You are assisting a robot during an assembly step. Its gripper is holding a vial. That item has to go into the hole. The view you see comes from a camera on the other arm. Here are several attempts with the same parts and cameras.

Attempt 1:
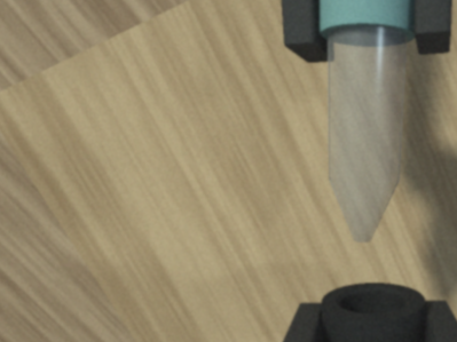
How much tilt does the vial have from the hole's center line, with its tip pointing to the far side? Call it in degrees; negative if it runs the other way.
4
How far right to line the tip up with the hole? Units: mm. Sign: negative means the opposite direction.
4

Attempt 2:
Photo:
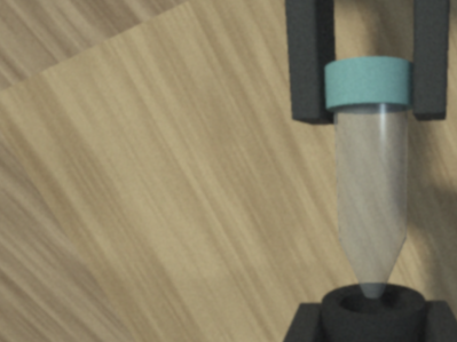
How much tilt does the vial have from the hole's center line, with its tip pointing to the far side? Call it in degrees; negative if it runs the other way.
0
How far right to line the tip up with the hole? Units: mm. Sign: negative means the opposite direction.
0

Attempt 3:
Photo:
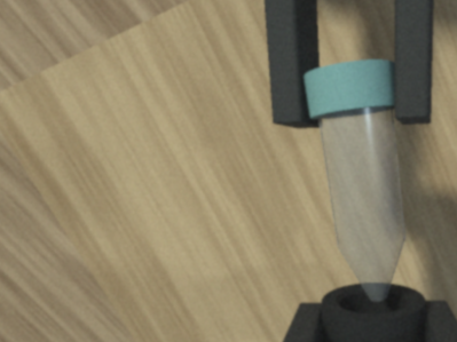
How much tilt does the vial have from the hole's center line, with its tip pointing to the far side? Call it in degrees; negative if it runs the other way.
2
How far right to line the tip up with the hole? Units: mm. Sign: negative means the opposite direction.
-2

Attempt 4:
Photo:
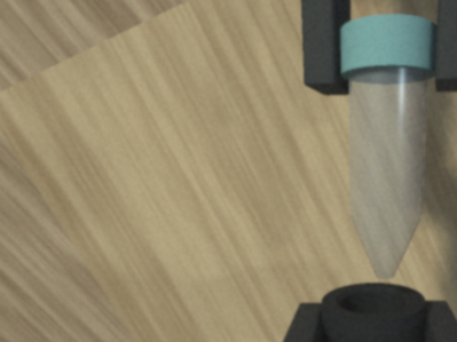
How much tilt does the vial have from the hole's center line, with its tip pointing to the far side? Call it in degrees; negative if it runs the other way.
1
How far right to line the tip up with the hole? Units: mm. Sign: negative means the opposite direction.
-5

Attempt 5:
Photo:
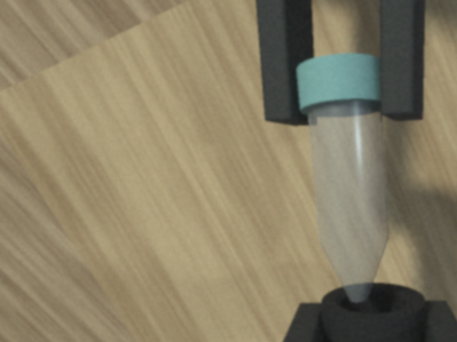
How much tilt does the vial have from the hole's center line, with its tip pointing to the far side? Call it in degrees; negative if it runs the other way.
-4
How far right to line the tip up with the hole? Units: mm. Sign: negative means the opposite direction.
6

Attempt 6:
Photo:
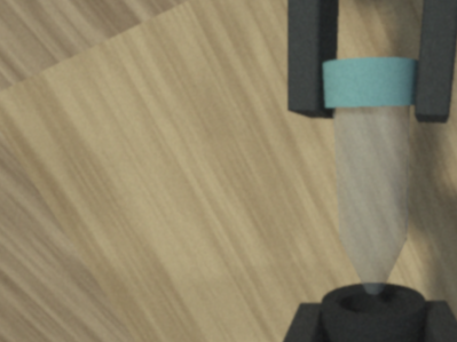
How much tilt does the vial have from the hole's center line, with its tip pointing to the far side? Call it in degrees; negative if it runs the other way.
7
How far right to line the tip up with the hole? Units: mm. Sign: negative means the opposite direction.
0

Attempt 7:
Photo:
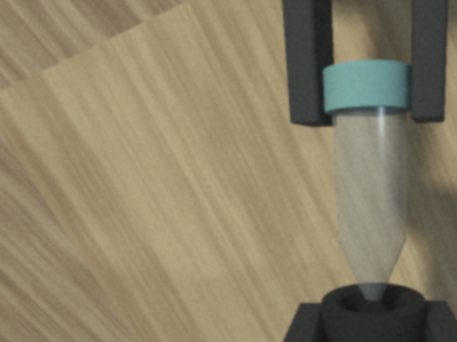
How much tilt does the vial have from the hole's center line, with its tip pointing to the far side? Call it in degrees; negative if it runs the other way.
0
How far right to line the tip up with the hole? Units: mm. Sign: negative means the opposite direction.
0
